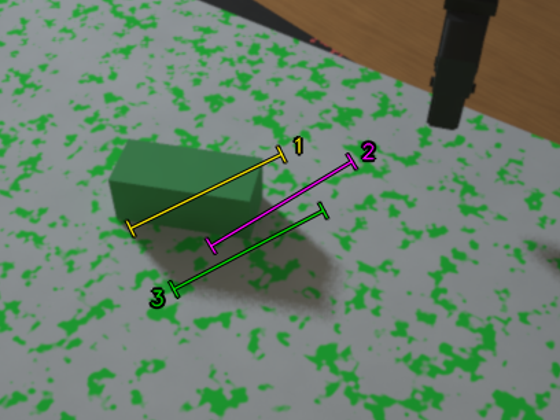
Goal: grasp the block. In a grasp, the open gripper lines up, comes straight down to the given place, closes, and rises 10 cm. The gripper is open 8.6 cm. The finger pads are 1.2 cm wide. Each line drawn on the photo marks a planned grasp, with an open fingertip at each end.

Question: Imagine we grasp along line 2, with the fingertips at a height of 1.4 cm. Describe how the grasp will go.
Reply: A finger catches its edge, and pushes it aside.
